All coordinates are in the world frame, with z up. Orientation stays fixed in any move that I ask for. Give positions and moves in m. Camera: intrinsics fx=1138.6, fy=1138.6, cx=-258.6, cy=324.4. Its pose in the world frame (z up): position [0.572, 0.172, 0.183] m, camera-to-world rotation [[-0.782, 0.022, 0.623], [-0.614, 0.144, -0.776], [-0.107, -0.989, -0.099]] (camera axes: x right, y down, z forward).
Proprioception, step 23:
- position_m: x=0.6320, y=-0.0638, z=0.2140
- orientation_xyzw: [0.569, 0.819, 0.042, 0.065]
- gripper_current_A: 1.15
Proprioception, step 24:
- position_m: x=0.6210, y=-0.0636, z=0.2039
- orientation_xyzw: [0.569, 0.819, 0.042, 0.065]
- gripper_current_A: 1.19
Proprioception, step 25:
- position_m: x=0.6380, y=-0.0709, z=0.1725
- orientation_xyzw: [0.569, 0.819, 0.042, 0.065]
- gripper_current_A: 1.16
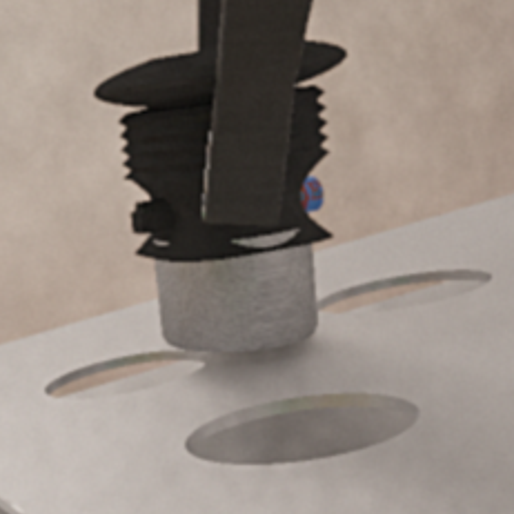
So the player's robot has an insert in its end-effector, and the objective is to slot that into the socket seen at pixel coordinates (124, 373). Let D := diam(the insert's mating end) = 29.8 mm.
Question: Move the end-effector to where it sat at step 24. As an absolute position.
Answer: x=0.6210, y=-0.0636, z=0.2039
